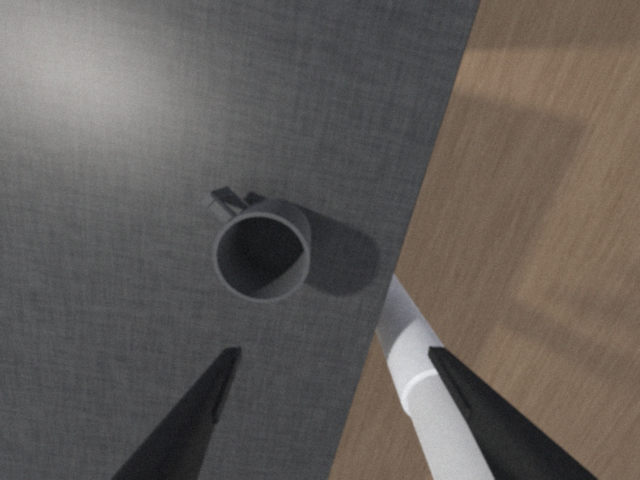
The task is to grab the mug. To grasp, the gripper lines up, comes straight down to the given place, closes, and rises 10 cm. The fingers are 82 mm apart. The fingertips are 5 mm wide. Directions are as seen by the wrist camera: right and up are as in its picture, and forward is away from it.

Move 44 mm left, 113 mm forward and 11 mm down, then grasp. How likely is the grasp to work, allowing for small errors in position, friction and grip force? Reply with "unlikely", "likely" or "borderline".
unlikely

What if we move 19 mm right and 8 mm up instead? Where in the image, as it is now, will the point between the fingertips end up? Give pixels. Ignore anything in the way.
(379, 331)

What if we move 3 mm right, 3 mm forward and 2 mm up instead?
(340, 344)
